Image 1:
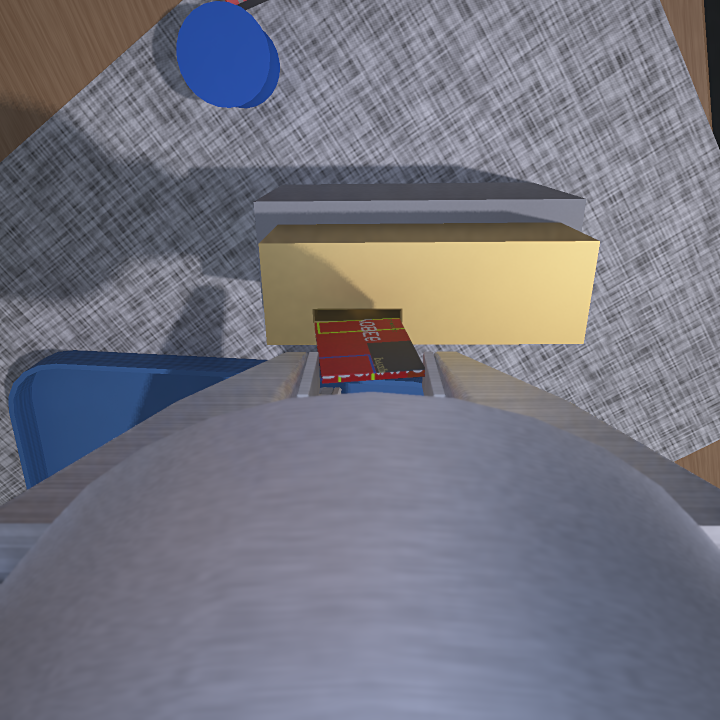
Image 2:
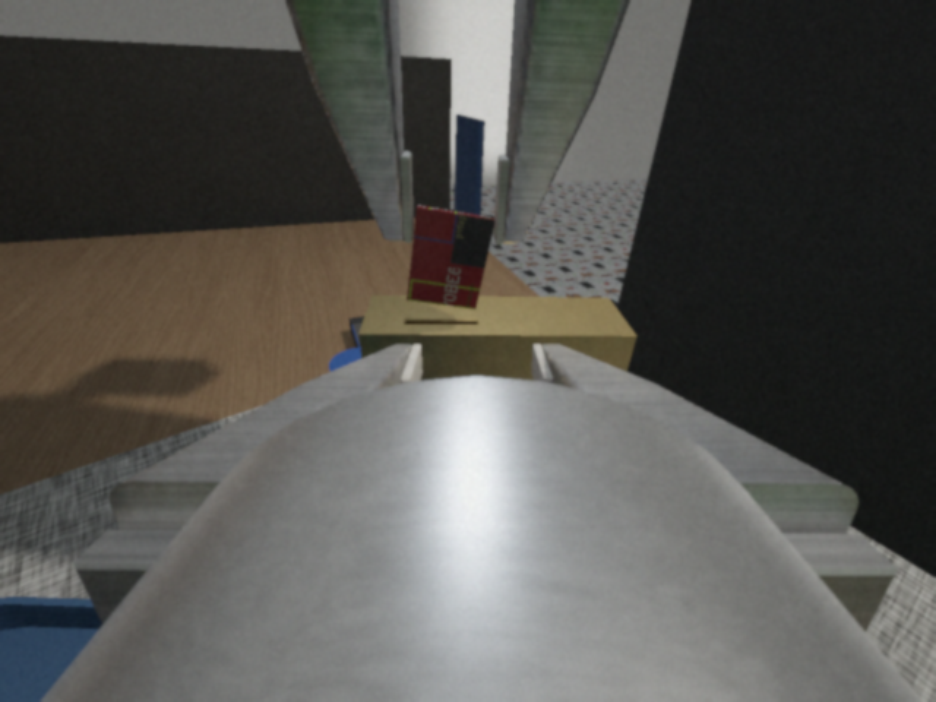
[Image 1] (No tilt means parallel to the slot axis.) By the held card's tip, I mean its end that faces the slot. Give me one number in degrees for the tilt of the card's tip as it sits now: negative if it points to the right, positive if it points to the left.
+9°
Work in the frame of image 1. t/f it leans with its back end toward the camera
false
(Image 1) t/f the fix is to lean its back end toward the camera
true
